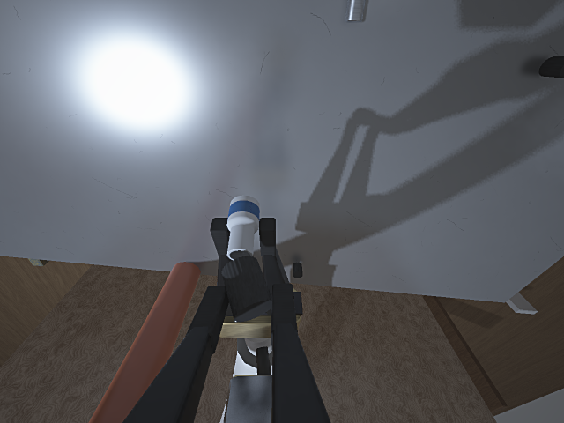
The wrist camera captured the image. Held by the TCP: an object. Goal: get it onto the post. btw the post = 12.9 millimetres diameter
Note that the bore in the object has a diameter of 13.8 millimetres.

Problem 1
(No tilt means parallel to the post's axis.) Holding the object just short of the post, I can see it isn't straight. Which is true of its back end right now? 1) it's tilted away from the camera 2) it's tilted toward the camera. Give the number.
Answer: 2
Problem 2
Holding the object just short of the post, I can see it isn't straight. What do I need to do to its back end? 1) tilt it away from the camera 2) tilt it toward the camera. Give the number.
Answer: 1
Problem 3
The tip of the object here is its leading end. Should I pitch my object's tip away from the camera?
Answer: No.
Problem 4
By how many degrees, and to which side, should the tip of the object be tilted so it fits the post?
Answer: 21° to the right
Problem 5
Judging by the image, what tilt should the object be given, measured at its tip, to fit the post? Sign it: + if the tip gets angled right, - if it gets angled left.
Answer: 21°
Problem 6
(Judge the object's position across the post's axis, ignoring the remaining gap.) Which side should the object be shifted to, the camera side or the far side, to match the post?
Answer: The camera side, 3 mm.
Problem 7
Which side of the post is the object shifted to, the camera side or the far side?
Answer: The far side, 3 mm.
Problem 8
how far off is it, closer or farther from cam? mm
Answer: farther, 3 mm
